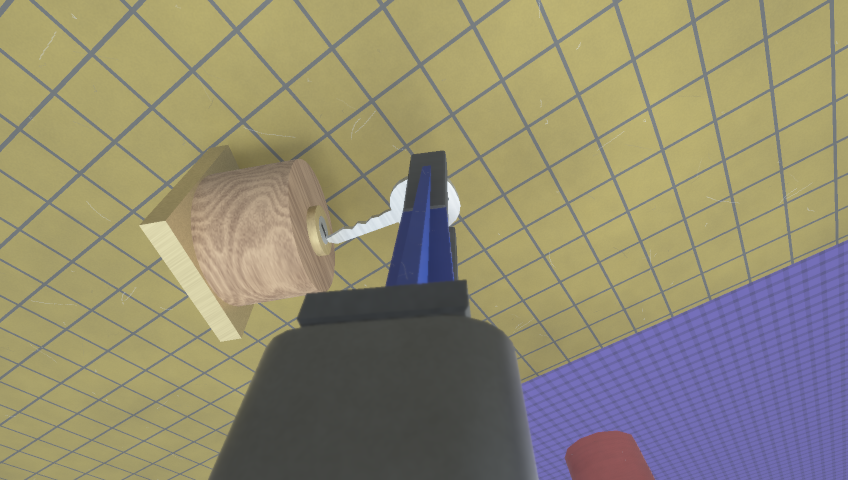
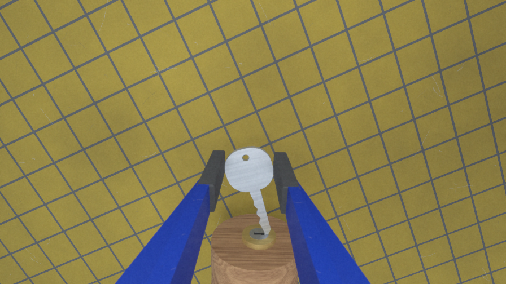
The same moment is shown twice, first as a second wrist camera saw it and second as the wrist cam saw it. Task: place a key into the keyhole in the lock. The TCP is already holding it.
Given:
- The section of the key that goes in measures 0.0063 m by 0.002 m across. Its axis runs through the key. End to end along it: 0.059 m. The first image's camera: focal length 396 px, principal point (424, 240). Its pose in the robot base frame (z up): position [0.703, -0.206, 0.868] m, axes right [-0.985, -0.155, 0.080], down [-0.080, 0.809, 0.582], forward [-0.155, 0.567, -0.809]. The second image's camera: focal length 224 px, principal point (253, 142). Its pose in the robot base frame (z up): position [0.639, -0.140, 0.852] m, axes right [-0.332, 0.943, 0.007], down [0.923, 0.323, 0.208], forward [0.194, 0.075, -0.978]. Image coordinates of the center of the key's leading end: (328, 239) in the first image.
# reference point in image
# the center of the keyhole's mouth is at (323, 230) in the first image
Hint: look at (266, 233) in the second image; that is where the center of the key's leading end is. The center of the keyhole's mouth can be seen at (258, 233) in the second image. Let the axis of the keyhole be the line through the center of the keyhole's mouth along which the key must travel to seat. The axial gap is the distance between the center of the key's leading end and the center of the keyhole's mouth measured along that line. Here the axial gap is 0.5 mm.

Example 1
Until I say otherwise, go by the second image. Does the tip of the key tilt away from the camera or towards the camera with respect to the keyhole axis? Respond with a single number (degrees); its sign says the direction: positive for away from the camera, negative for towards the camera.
8

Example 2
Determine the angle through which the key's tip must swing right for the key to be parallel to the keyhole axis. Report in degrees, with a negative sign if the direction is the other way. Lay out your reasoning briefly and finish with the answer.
Tip at (266, 233)
50 mm back along its center line: (247, 163)
If it were straight, that would be at (270, 157)
The difference has a component of 22.4 px left
At about 1.73 px/mm, that's 22.4 / 1.73 = 12.9 mm
Its back end leans asin(12.9 / 50) = 15° that way, so its tip points right
Final answer: -15

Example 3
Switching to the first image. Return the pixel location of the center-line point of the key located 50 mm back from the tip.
(434, 200)

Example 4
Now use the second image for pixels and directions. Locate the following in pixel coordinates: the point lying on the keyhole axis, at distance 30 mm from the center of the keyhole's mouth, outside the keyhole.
(260, 189)

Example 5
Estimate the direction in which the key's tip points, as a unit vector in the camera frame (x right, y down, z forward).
[0.24, 0.92, 0.31]

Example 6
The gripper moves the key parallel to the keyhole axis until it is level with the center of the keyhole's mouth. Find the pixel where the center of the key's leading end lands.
(266, 234)

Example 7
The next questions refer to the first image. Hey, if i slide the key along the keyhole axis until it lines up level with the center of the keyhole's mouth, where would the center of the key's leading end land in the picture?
(327, 239)

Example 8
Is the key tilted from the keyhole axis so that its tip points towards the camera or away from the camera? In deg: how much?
Away, 14 degrees

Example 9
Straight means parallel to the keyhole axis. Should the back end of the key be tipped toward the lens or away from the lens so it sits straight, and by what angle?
Away from the lens, 14°
